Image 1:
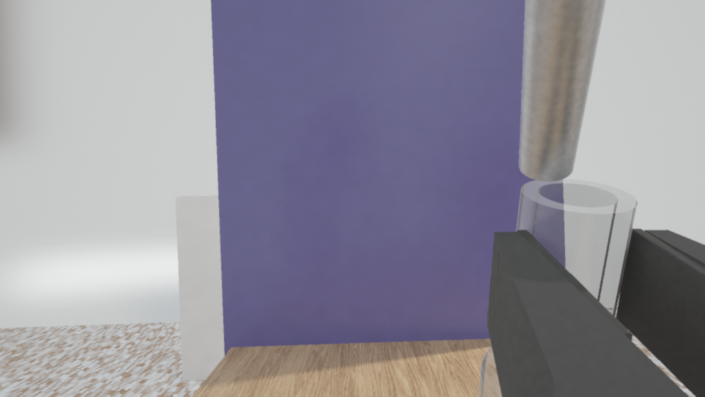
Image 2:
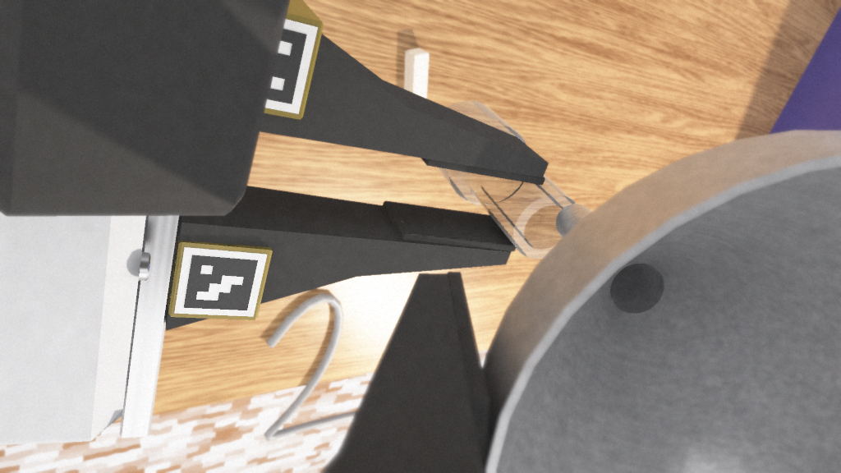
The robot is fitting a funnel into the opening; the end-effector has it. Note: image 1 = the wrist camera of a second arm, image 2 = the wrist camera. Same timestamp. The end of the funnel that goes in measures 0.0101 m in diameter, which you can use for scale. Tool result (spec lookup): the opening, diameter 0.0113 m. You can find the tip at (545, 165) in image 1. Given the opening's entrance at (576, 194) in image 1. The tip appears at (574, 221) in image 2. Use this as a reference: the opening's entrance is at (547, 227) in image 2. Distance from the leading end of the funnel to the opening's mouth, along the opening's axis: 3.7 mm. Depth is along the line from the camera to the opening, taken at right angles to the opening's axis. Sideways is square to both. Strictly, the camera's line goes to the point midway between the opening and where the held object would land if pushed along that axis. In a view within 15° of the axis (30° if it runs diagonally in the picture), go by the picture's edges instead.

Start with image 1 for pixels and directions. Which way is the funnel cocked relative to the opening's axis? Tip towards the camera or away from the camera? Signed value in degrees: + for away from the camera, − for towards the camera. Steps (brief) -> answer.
If it were straight, the funnel would be seen about 75° from end-on
It's seen about 55° from end-on
Its tail end leans 75 - 55 = 20° towards the camera, so its tip points away from the camera
Answer: 20
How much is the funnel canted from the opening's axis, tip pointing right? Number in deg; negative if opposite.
0
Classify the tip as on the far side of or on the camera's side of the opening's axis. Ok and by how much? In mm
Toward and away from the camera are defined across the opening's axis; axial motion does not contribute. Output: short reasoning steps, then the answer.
Image 1: tip at (545, 165), opening at (576, 194)
Image 2: tip at (574, 221), opening at (547, 227)
Let g be the gap along the axis, d the offset away from image 1's camera, and s the offset to the right in image 1
s ≈ -5.0 mm
In image 1 it looks 3.8 mm out along the axis: 0.95 g + 0.3 d + 0.01 s = 3.8
In image 2 it looks 2.9 mm out along the axis: 0.66 g + 0.75 d + 0.08 s = 2.9
Solving: g = 3.7 mm, d = 1.2 mm
Answer: far side, 1.2 mm
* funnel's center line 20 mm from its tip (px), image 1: (559, 42)
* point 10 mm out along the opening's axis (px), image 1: (586, 129)
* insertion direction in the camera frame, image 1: [0.00, 0.94, 0.33]
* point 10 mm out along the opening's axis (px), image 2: (569, 250)
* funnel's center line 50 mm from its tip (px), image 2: (668, 321)
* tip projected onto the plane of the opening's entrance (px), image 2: (566, 213)
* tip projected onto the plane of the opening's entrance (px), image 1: (542, 188)
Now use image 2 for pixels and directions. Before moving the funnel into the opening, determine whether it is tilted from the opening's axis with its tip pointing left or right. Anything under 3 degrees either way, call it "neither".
neither
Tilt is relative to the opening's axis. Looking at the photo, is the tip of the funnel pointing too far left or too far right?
It's pointing too far right.
